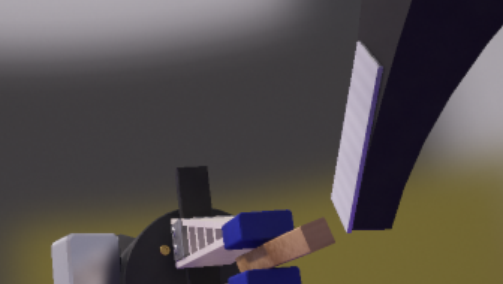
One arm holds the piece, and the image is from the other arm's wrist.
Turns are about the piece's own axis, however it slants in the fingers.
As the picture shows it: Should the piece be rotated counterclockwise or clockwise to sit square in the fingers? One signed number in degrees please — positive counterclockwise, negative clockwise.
-17.2
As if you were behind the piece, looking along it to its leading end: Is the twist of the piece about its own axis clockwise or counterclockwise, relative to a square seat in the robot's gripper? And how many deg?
clockwise, 17.2°
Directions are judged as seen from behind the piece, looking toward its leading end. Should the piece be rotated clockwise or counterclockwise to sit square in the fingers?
counterclockwise
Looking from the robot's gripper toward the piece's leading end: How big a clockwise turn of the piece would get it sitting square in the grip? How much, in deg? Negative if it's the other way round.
-17.2
